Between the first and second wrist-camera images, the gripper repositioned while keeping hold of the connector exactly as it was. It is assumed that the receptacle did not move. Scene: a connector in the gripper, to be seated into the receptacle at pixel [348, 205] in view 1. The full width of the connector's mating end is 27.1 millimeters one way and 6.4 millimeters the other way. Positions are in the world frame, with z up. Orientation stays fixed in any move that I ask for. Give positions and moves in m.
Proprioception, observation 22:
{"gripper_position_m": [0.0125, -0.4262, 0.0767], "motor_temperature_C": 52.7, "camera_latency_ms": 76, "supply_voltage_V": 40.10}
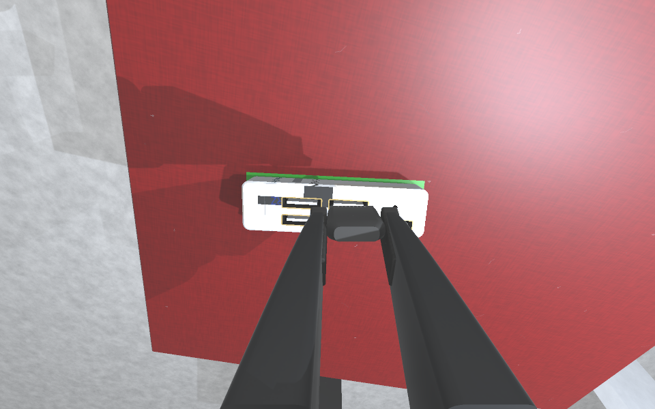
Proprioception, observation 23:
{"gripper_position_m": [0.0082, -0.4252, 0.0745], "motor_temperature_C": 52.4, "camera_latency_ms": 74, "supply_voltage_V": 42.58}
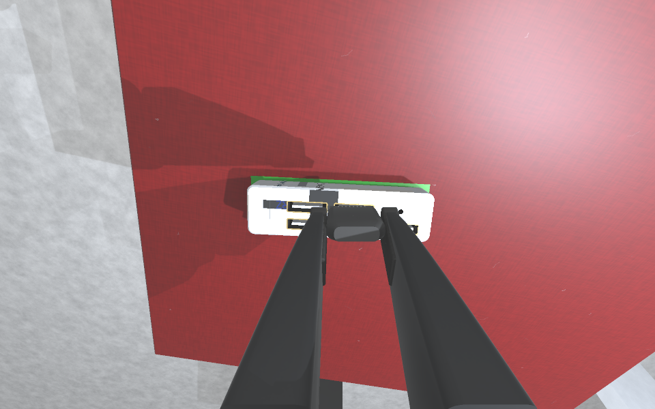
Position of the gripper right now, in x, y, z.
[0.0082, -0.4252, 0.0745]

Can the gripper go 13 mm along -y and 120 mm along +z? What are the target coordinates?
[0.0082, -0.4382, 0.1945]
